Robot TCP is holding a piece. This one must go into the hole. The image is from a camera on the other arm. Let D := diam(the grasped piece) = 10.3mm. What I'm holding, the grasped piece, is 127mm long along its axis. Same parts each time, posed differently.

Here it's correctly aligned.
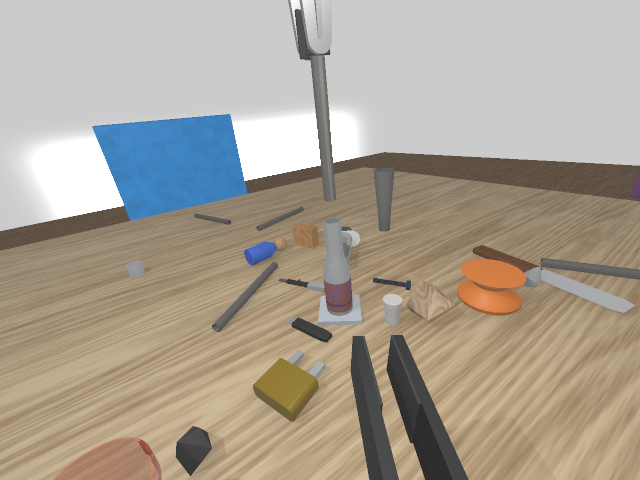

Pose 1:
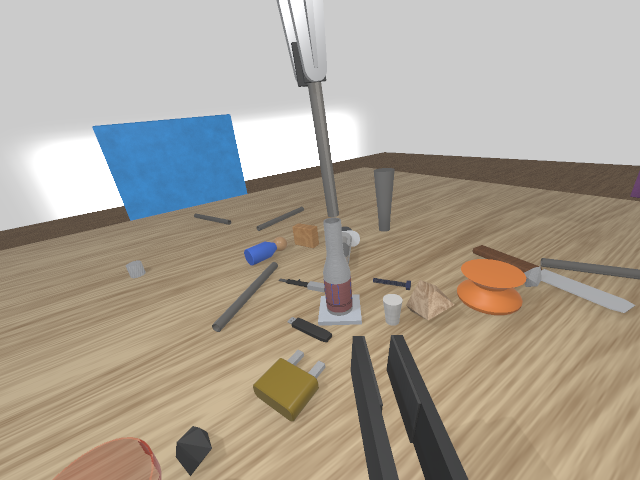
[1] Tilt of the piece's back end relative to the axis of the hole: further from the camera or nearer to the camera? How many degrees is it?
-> 2° further
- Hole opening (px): [332, 220]
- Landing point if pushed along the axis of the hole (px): [333, 219]

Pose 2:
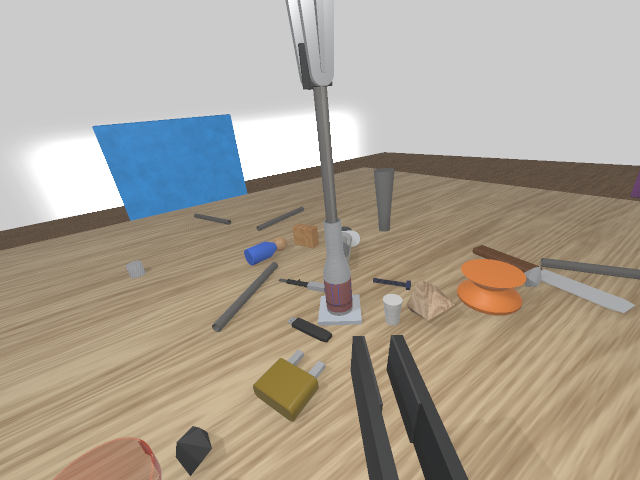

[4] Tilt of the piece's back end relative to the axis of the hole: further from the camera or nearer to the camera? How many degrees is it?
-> 0°
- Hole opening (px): [332, 220]
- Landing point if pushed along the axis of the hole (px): [331, 220]

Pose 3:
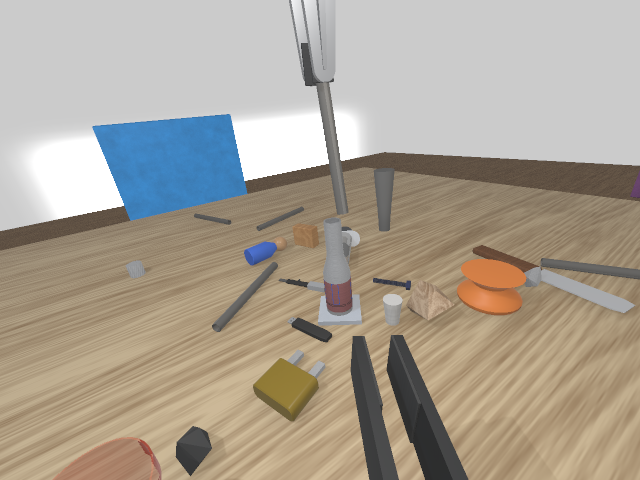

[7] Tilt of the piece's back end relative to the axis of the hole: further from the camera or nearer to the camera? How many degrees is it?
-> 9° further
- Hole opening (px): [332, 220]
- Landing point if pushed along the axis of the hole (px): [343, 219]

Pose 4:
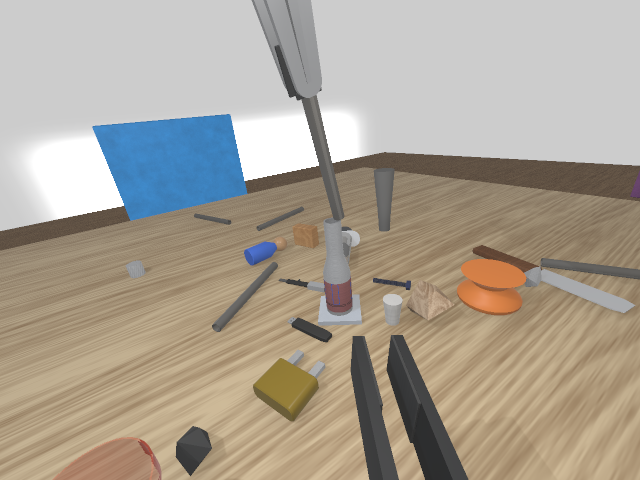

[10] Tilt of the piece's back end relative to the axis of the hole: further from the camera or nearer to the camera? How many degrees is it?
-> 19° nearer
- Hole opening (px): [332, 220]
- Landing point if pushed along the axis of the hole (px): [339, 218]

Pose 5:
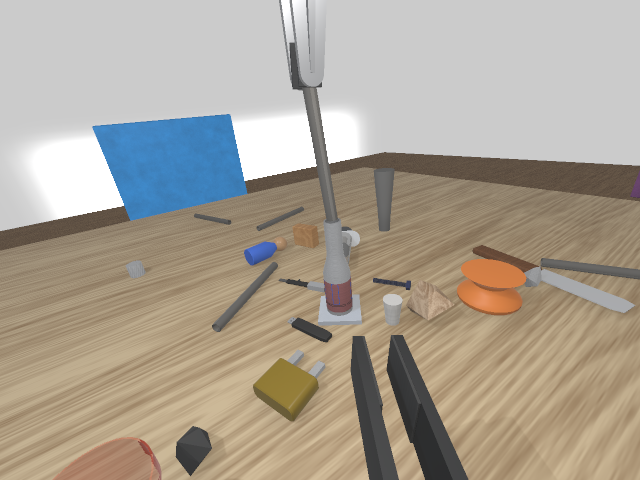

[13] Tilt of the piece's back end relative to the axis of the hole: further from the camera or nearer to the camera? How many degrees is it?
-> 3° nearer
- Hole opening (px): [332, 220]
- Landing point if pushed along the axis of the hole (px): [332, 219]

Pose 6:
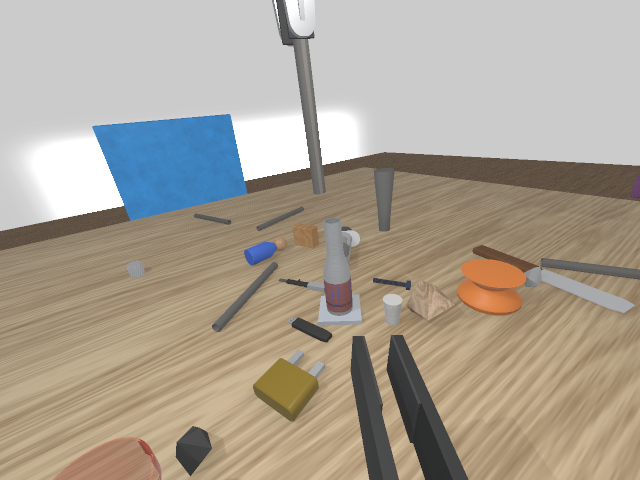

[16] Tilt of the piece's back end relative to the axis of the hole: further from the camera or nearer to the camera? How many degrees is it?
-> 3° nearer
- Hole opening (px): [332, 220]
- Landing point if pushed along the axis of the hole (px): [322, 223]

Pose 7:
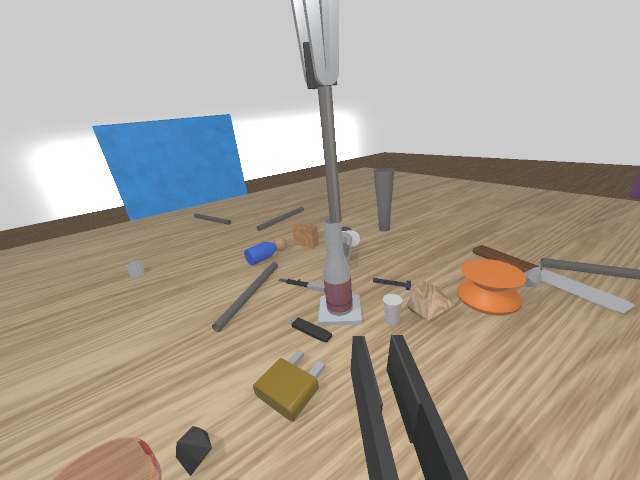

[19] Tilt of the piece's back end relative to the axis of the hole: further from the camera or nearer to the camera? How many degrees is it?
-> 0°
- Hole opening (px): [332, 220]
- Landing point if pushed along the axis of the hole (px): [335, 221]
